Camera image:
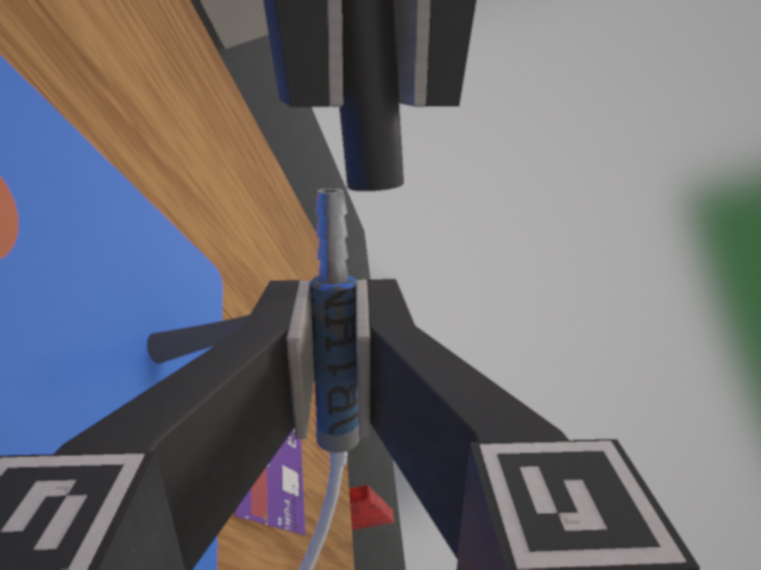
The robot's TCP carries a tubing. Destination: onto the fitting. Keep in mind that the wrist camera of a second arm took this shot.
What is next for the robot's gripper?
Tilt the tubing's back end 5 deg to the right, pivoting on its leading end. Shift the tubing 9 mm to the left and 1 mm nearer to the camera. Then slide it straight on.

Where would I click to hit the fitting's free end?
(330, 190)

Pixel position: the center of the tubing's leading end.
(375, 186)

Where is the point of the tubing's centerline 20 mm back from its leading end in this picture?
(366, 72)

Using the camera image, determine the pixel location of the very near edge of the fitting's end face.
(329, 193)

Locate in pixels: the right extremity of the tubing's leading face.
(404, 184)

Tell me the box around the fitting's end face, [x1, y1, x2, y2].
[317, 188, 343, 193]

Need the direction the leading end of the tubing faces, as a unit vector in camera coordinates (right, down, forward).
[0.08, 0.93, 0.37]

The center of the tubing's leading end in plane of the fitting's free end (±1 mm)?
Yes

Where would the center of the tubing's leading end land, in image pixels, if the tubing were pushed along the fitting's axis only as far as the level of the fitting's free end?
(375, 189)

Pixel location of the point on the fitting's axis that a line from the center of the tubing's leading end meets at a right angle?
(330, 187)
